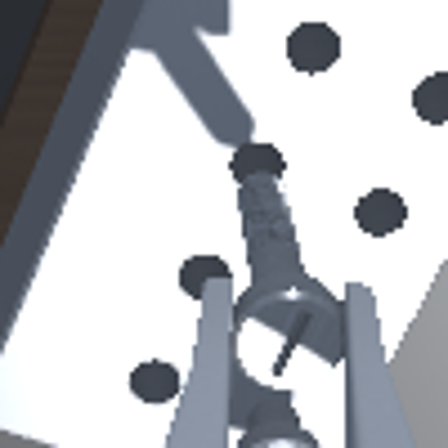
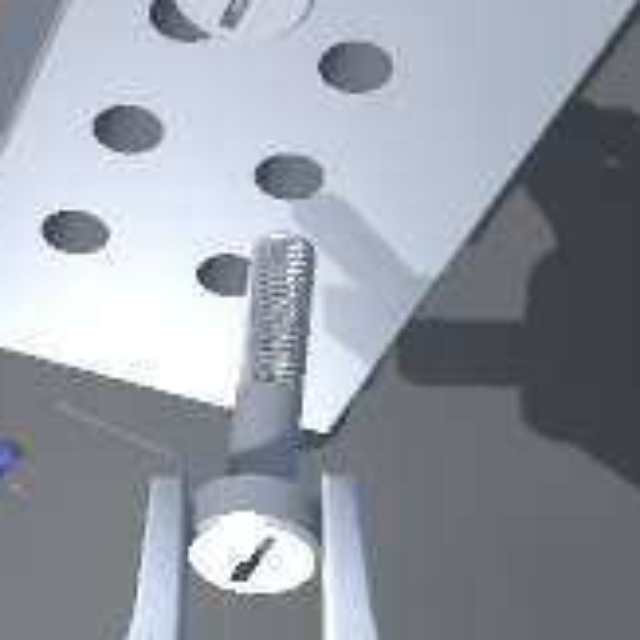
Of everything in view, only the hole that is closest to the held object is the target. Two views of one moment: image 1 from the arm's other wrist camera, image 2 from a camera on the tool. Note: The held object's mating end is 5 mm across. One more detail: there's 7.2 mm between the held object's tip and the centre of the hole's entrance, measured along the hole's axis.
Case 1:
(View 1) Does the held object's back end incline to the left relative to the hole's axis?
no

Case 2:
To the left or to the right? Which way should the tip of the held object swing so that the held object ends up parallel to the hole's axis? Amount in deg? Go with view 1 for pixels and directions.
2.2 degrees right

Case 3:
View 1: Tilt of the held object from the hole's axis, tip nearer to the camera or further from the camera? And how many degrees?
0.2 degrees nearer
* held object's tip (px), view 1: (262, 194)
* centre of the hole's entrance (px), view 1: (257, 166)
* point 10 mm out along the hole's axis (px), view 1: (262, 213)
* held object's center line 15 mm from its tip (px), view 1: (276, 271)
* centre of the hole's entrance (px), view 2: (289, 177)
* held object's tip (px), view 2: (284, 251)
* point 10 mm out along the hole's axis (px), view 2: (284, 275)
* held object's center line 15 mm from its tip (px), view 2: (267, 411)
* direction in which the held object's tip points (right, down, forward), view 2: [0.09, -0.72, 0.69]
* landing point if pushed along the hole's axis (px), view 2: (287, 181)
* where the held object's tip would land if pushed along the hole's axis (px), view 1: (258, 161)
